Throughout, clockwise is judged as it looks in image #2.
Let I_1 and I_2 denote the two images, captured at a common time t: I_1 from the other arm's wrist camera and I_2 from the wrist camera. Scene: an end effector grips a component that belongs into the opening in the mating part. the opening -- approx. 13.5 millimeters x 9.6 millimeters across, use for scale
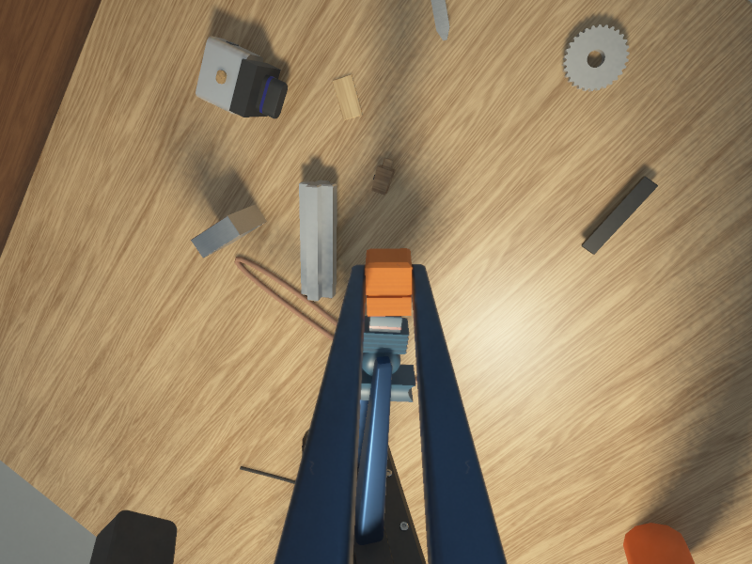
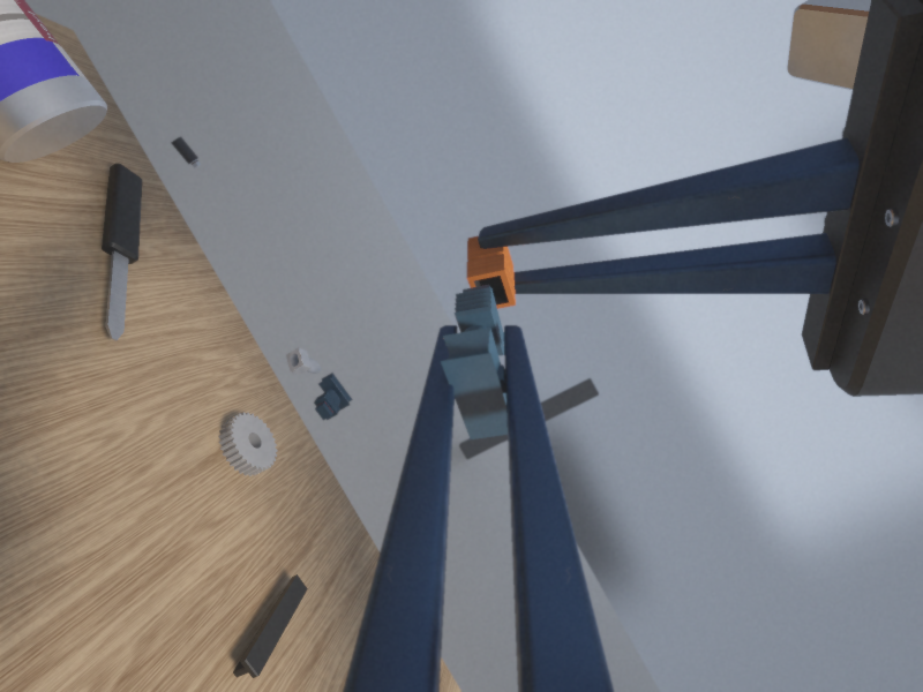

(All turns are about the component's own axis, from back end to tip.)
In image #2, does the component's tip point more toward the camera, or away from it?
away
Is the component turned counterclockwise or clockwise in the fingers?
counterclockwise
